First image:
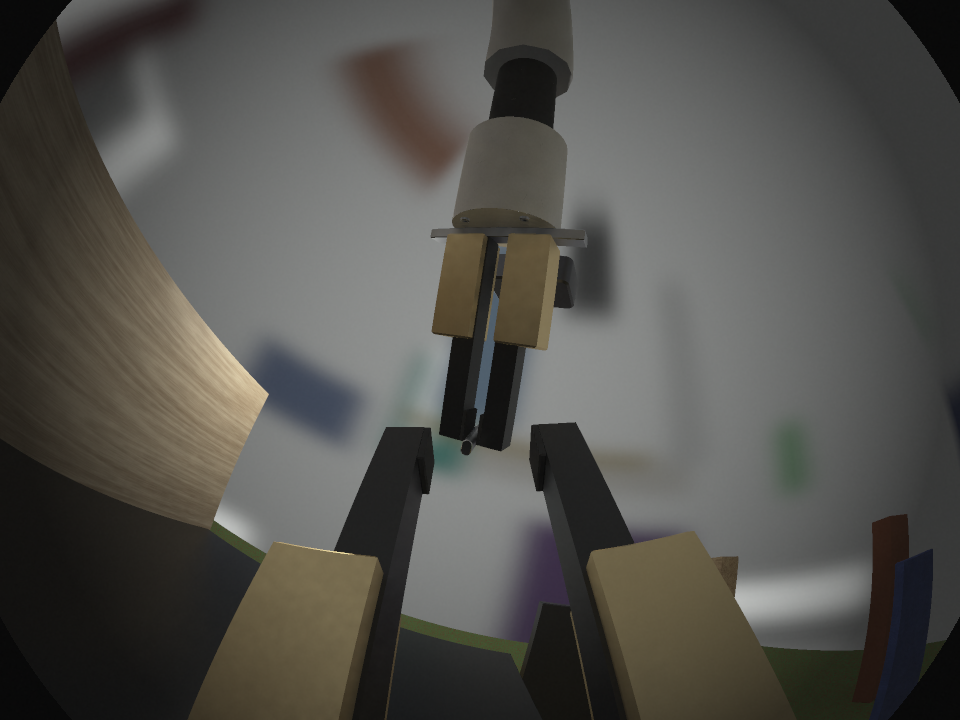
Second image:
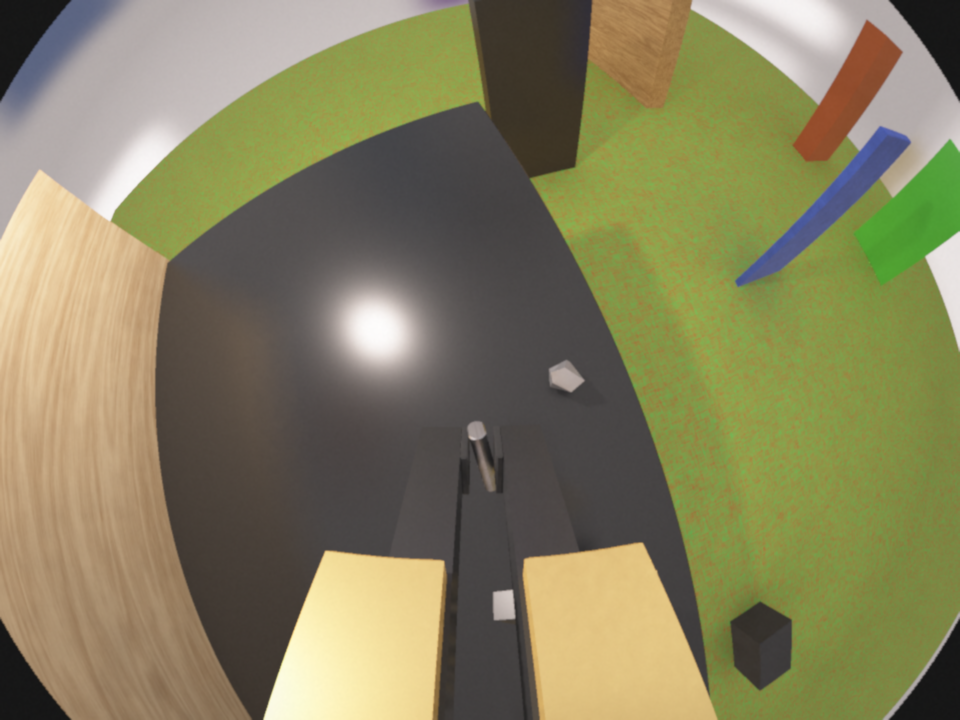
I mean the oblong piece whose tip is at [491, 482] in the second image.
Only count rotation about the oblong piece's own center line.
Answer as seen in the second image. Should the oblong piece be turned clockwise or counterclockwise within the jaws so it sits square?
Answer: clockwise
